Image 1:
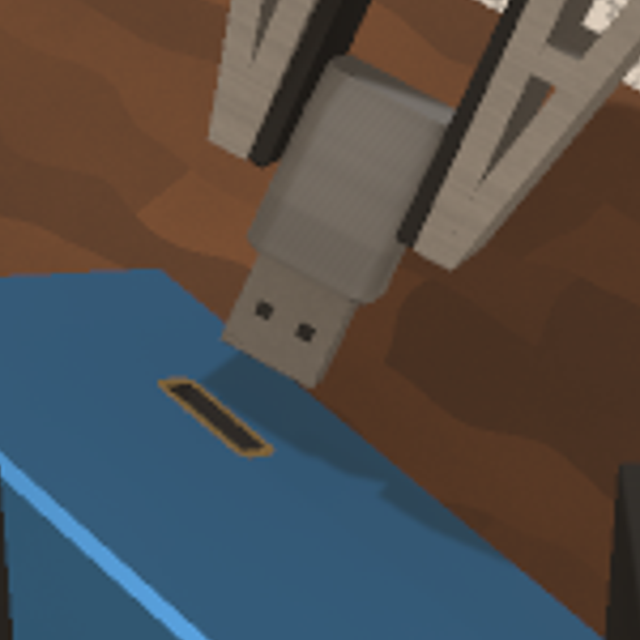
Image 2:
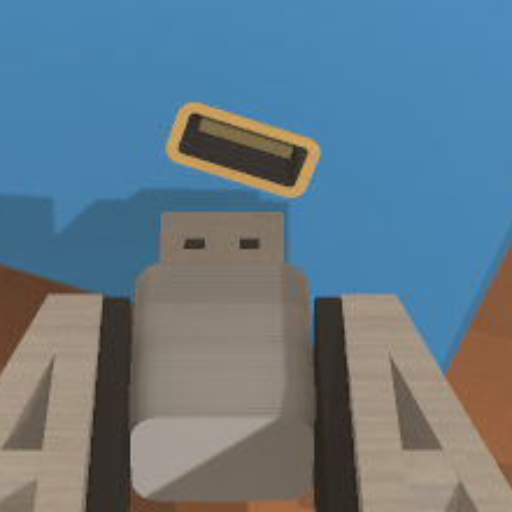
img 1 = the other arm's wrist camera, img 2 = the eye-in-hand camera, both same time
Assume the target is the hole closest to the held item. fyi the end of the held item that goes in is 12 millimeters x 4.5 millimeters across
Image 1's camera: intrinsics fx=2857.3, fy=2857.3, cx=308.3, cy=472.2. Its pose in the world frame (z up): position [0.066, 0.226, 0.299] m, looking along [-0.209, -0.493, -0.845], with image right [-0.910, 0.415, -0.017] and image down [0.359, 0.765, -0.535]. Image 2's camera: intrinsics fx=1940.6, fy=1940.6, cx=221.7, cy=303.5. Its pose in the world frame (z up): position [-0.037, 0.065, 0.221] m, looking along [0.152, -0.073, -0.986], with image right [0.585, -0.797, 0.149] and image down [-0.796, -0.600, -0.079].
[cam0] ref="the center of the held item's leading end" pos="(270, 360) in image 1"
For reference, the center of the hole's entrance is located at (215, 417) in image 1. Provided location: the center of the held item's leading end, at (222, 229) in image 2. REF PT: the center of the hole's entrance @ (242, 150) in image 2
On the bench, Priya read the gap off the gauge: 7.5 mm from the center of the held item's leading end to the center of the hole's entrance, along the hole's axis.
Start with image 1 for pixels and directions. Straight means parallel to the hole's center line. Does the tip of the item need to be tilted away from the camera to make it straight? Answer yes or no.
yes
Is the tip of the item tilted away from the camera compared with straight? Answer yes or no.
no
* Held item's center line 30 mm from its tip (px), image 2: (222, 426)
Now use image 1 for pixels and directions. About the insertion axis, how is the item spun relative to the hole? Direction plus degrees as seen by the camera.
CCW 18°
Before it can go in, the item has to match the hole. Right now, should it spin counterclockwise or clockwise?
clockwise
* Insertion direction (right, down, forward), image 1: [-0.46, 0.80, 0.39]
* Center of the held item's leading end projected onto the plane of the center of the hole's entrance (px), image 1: (240, 414)
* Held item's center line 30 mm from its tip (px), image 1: (380, 125)
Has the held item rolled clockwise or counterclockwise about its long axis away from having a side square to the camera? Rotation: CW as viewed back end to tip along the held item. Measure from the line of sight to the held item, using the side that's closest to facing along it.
Clockwise
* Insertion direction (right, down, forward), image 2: [0.07, -0.58, 0.81]
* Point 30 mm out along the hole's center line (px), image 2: (220, 325)
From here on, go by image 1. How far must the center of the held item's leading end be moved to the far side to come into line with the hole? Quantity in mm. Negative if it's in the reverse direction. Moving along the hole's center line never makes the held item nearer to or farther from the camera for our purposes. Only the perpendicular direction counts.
-4.3
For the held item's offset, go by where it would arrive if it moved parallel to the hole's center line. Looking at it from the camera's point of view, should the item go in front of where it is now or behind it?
front
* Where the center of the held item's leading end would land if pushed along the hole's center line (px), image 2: (227, 189)
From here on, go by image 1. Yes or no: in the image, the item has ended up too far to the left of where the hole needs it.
No
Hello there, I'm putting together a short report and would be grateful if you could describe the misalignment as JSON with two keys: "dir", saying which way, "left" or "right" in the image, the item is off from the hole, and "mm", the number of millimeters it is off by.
{"dir": "right", "mm": 2.3}
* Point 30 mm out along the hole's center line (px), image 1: (340, 194)
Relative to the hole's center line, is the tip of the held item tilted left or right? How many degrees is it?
Right, 4°
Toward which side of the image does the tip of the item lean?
Right
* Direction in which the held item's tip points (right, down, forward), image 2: [0.00, -0.60, 0.80]
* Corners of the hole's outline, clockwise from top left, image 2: (191, 111), (309, 149), (293, 188), (176, 151)
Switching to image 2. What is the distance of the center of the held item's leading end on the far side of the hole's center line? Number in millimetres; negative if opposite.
4.8
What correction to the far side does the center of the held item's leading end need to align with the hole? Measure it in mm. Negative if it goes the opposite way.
-4.8
